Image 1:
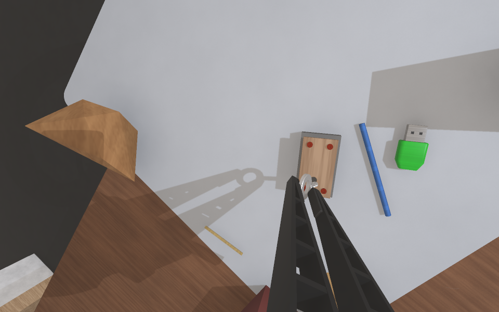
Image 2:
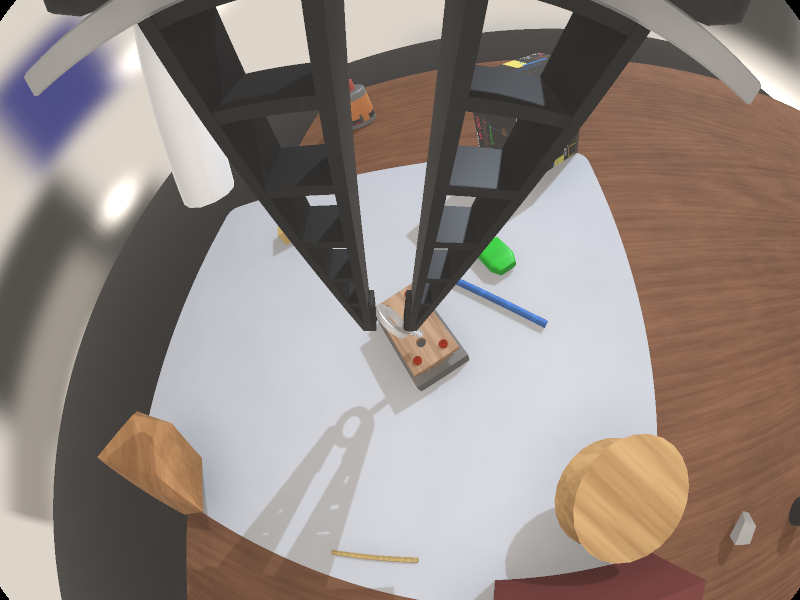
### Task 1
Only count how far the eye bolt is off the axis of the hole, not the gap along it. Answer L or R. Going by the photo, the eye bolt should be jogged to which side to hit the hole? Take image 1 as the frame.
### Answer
L
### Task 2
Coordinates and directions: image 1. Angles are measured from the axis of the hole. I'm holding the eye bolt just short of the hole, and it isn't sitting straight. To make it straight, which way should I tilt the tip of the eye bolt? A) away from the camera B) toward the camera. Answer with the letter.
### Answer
B
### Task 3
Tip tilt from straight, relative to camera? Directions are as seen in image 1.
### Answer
10° away from the camera.
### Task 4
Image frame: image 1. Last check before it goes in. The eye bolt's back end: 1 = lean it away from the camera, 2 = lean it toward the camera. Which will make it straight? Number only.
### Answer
1
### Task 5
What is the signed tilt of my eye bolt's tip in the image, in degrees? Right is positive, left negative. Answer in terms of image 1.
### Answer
19°
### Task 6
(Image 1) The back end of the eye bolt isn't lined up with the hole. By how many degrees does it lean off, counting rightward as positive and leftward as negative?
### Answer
-19°
